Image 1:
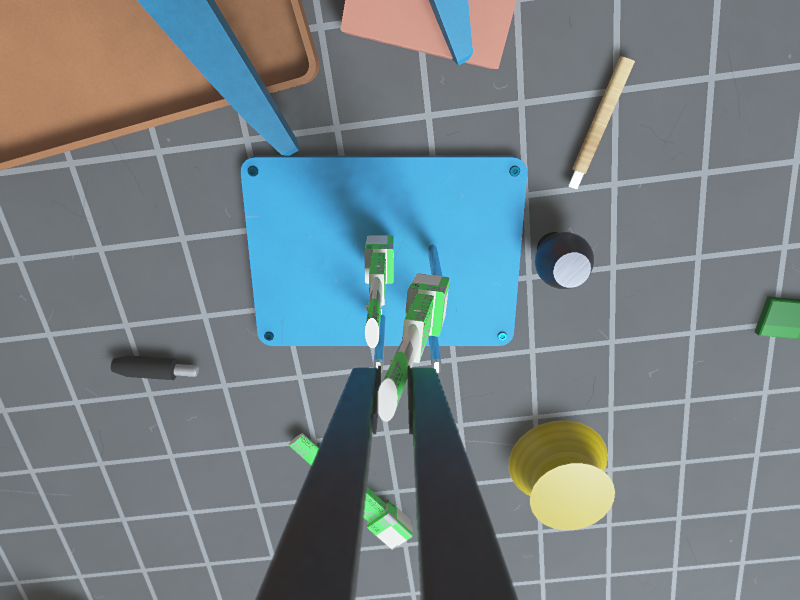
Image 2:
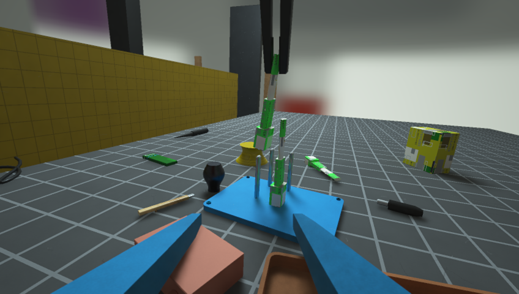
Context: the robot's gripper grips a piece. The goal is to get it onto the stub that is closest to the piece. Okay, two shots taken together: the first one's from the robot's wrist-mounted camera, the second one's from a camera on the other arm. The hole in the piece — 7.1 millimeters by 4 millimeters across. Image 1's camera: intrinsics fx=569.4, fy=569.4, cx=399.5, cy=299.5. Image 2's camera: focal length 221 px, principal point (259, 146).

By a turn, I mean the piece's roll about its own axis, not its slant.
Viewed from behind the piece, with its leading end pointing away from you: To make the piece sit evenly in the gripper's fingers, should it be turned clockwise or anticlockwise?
Anticlockwise
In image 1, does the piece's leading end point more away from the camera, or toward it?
Away
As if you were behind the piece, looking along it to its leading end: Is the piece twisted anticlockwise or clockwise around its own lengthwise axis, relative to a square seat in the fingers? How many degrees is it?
Clockwise, 5 degrees
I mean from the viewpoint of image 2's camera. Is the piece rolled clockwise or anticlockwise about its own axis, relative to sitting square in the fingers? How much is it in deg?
Clockwise, 5 degrees
